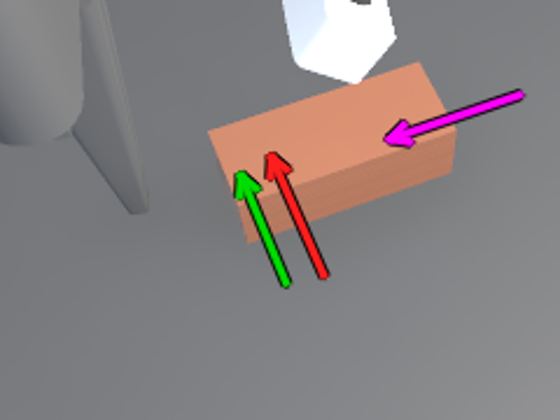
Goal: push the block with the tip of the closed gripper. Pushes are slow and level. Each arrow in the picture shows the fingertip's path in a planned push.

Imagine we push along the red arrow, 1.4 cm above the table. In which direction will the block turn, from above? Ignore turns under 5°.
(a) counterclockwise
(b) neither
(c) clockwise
c
